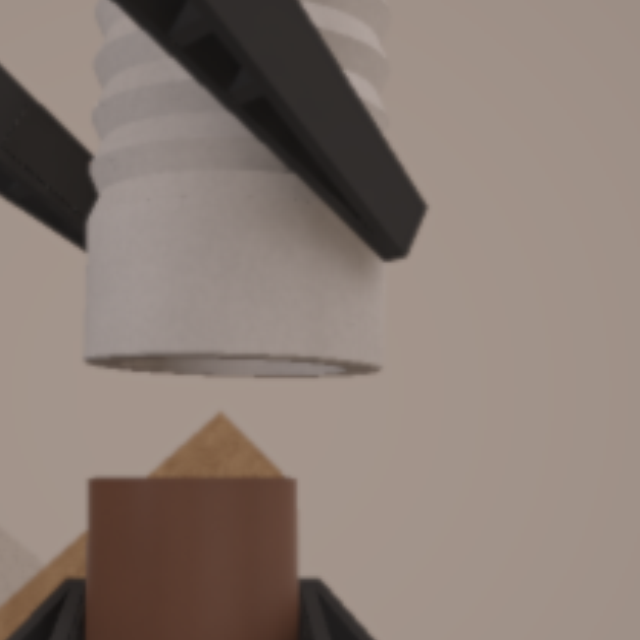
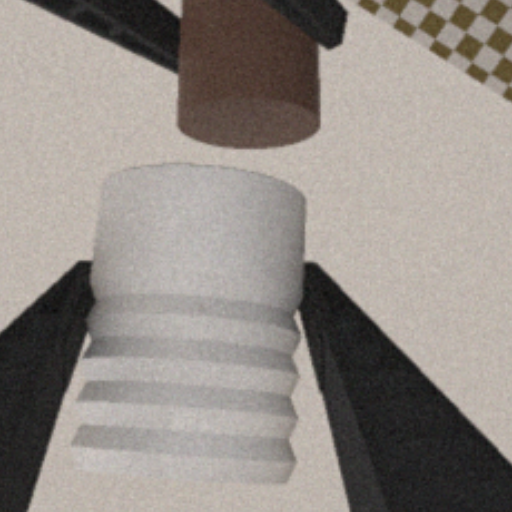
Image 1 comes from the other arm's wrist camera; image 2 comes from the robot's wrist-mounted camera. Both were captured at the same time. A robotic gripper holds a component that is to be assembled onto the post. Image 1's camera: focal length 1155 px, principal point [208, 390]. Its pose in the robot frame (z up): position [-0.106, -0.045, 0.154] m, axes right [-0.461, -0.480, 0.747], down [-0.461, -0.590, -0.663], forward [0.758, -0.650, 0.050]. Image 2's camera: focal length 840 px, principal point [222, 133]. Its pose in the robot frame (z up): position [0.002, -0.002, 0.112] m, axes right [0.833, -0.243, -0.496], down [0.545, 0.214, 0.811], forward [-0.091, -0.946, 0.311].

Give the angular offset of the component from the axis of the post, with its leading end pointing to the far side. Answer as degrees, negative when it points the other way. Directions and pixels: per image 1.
+2
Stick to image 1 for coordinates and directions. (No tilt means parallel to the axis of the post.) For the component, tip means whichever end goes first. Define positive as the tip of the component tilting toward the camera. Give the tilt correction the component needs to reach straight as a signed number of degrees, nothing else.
2
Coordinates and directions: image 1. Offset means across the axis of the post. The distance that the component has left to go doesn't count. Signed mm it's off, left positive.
-4.6 mm
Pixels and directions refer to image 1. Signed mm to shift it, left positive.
4.6 mm
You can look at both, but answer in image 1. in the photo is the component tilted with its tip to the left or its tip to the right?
left
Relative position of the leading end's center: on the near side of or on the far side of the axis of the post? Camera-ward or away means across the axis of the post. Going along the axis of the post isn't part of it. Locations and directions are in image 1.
Near side
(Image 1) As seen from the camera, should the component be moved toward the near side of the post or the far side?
far
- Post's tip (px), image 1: [192, 478]
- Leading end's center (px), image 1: [232, 367]
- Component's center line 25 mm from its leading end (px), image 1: [238, 149]
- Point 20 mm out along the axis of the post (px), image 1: [192, 308]
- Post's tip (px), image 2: [248, 125]
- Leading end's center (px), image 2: [204, 195]
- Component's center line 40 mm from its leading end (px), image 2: [183, 455]
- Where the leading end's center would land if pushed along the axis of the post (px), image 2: [206, 125]
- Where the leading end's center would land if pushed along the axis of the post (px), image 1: [232, 477]
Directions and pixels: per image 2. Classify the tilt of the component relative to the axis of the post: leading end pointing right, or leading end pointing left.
Right
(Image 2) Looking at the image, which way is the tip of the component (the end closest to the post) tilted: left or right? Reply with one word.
right
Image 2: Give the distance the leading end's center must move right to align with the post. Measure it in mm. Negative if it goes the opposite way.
+7.2
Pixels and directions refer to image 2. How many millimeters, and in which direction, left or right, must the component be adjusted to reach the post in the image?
7.2 mm, right
